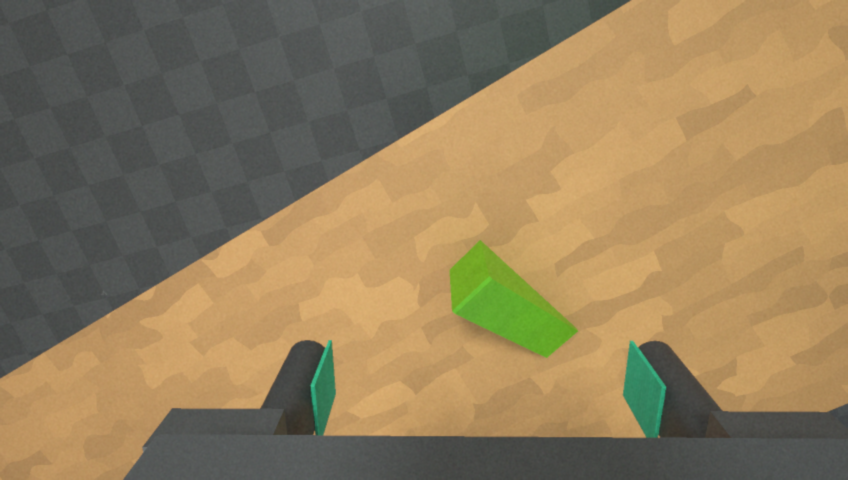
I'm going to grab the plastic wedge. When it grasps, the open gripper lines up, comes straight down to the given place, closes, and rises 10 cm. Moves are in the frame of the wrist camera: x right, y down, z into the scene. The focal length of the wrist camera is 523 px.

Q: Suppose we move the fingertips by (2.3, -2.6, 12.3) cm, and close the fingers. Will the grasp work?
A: No.

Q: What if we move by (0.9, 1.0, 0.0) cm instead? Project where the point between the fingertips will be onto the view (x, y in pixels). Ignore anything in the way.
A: (516, 410)

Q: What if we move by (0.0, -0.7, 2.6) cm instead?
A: (469, 320)
